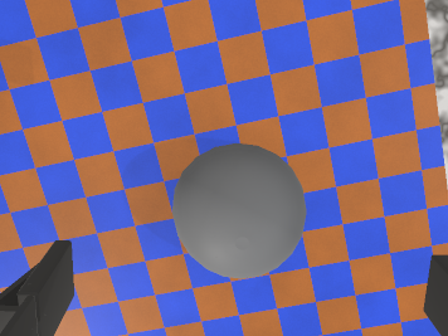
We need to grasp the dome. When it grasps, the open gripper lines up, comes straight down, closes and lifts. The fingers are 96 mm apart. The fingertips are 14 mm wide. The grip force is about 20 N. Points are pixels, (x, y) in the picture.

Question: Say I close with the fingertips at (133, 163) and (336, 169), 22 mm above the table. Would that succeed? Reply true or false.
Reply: false
